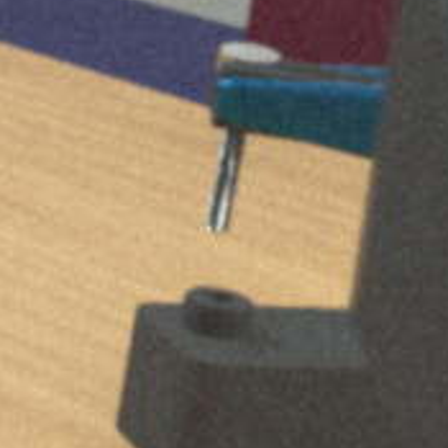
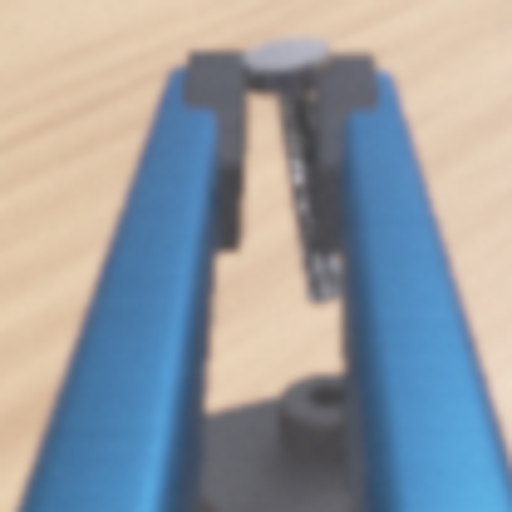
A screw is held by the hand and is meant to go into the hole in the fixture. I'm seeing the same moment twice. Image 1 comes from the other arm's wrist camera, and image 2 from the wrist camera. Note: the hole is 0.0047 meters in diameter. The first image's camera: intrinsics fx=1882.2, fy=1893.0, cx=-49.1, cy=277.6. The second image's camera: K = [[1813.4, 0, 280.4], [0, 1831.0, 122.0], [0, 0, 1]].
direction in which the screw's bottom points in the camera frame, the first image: [-0.12, 0.91, 0.40]

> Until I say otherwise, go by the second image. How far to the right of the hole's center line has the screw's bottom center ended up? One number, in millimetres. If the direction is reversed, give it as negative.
0
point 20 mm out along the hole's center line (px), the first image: x=242, y=178
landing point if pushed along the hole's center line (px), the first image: x=204, y=294
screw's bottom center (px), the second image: x=323, y=297
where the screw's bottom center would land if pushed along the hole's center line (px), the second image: x=325, y=384
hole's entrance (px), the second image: x=328, y=396
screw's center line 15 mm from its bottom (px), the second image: x=305, y=177
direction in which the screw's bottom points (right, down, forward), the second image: [0.14, 0.91, 0.38]
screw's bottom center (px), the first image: x=216, y=228
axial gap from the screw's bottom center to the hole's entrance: 11 mm
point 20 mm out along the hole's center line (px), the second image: x=325, y=237

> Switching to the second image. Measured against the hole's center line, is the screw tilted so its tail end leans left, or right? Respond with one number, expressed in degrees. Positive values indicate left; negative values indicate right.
6.7

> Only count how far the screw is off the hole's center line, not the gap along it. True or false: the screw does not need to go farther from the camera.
True

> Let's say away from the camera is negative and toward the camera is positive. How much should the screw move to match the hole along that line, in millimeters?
+3 mm
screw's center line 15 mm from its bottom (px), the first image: x=233, y=141
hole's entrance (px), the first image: x=219, y=296
